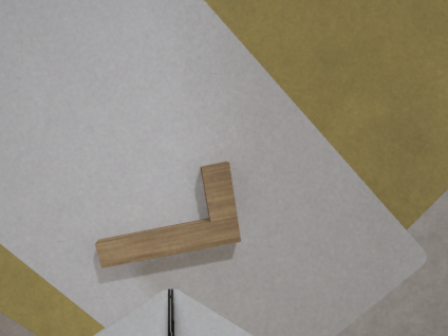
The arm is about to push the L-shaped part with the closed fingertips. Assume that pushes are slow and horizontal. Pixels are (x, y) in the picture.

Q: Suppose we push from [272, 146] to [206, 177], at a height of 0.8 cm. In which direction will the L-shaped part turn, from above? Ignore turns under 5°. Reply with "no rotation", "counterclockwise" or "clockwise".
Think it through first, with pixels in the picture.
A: In the picture, it goes mostly left.
The center of mass is at [181, 227].
The push's line passes above the center of mass.
Pushing left, above the center of mass, turns it counterclockwise.
Answer: counterclockwise
